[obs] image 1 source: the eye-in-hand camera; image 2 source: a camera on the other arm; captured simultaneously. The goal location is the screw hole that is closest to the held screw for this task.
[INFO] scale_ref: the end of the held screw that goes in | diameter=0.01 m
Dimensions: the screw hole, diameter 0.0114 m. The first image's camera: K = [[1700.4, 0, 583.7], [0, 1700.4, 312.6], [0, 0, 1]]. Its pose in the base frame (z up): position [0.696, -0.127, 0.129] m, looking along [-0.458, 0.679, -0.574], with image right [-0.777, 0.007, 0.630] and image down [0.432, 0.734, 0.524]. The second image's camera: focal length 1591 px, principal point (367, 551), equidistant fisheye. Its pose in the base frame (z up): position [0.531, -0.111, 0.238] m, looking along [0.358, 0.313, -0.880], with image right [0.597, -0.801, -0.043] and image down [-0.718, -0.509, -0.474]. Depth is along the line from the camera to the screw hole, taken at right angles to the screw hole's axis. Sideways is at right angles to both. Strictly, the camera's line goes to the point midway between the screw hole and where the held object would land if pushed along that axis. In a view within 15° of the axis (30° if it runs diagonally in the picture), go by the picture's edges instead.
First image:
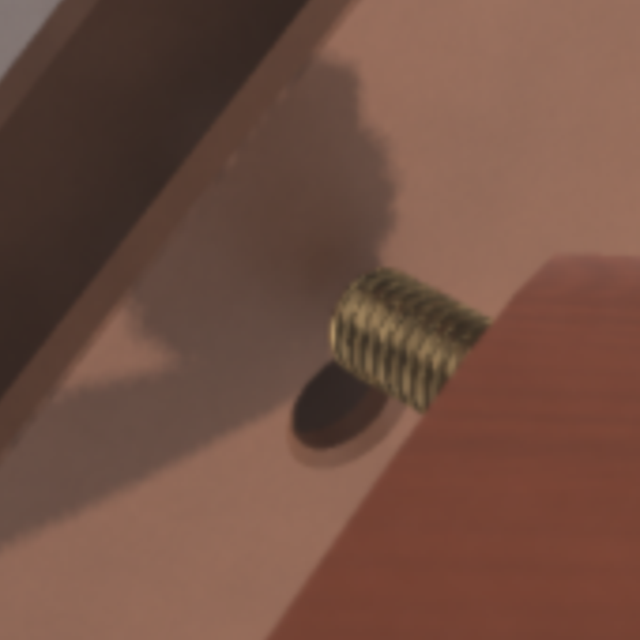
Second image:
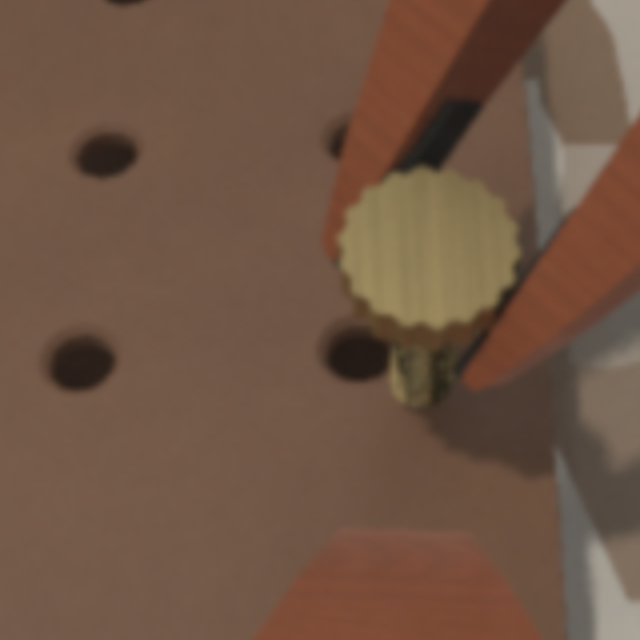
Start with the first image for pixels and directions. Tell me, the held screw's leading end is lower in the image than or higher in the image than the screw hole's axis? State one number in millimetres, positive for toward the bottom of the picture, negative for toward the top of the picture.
-6.8

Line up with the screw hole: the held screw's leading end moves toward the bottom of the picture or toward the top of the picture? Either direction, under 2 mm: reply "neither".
down

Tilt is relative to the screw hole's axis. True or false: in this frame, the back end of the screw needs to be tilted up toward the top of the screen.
False

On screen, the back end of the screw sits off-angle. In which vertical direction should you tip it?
Down

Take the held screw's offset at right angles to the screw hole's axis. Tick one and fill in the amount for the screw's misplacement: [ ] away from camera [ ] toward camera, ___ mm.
Toward camera, 11.4 mm
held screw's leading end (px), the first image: (370, 318)
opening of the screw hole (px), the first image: (351, 407)
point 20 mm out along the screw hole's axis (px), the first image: (479, 536)
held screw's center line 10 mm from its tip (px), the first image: (447, 361)
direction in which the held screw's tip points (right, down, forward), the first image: [-0.72, -0.36, 0.60]
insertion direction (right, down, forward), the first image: [-0.63, -0.52, 0.57]
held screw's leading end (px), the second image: (422, 379)
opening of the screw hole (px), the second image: (359, 348)
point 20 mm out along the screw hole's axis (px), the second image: (353, 271)
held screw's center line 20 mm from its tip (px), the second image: (425, 323)
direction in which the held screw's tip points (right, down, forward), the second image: [0.01, 0.30, 0.95]
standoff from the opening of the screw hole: 3.7 mm
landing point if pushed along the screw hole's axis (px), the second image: (422, 392)
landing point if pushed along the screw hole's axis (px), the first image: (347, 296)

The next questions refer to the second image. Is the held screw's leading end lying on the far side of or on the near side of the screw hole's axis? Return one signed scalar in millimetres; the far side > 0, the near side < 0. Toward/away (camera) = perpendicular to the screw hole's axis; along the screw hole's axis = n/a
-9.1

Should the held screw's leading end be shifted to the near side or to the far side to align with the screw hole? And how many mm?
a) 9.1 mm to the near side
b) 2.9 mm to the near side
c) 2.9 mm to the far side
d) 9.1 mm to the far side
d
